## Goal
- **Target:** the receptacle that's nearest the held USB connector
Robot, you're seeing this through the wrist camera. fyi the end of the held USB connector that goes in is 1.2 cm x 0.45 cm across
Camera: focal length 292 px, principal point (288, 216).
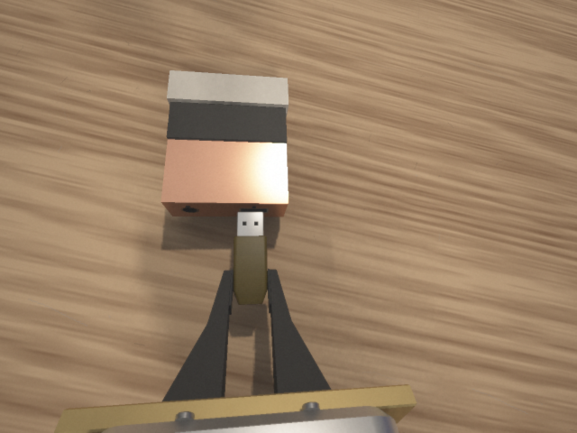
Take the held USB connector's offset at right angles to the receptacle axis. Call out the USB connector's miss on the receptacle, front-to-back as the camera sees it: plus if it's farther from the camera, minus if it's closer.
-3.7 mm

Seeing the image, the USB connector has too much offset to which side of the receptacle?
The left
